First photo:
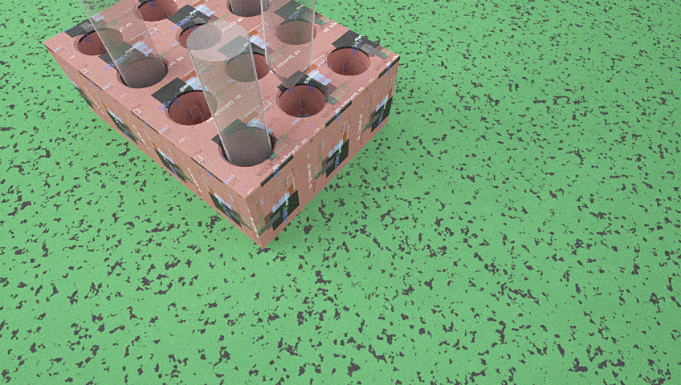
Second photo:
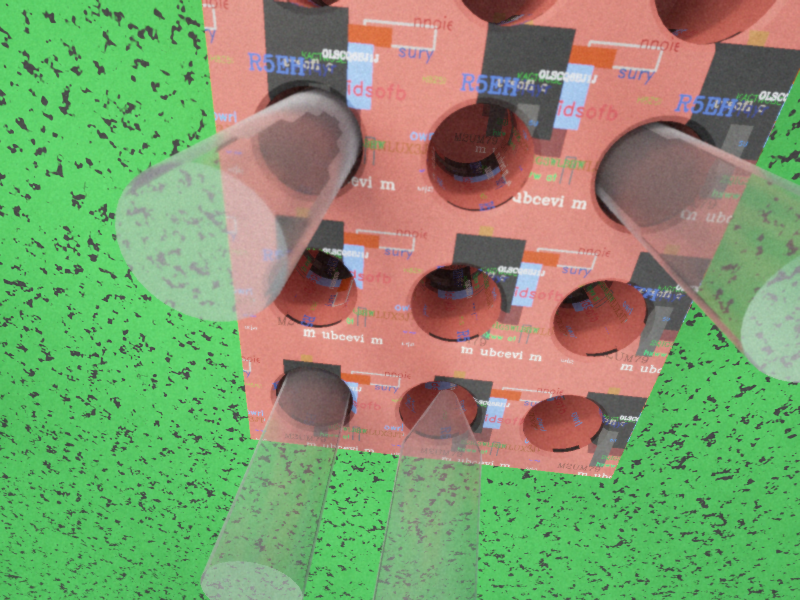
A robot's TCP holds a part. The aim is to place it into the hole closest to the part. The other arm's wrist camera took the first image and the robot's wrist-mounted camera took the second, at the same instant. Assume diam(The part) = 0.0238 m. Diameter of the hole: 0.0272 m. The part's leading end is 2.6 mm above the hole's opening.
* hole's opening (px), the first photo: [302, 98]
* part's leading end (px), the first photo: [289, 84]
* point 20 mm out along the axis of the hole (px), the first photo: [299, 70]
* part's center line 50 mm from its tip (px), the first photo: [288, 16]
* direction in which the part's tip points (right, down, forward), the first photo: [-0.12, 0.35, 0.93]
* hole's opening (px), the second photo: [438, 414]
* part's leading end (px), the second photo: [447, 395]
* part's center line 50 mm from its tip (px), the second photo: [429, 554]
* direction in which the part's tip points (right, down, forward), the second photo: [0.16, -0.64, 0.75]
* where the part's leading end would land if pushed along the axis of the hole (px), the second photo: [447, 390]
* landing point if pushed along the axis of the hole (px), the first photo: [289, 87]

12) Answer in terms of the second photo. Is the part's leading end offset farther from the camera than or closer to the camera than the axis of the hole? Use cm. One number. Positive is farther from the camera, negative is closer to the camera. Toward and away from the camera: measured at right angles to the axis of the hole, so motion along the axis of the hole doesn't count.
-1.1

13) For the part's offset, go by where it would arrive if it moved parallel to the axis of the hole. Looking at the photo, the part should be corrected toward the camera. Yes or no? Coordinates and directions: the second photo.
No

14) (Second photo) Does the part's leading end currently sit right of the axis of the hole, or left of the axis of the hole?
right

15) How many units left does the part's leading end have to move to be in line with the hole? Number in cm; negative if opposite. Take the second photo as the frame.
0.3

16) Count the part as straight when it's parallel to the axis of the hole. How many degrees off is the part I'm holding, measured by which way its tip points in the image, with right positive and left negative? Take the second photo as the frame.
6°

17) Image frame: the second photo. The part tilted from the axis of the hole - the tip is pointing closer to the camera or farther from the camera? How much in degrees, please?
closer, 10 degrees

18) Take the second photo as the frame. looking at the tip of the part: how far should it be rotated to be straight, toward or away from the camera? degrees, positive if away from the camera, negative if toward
+10°

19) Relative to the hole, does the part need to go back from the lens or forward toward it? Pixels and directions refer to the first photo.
Forward toward the lens, 9 mm.

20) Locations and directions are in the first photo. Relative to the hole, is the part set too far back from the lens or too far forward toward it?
Too far back from the lens, 9 mm.
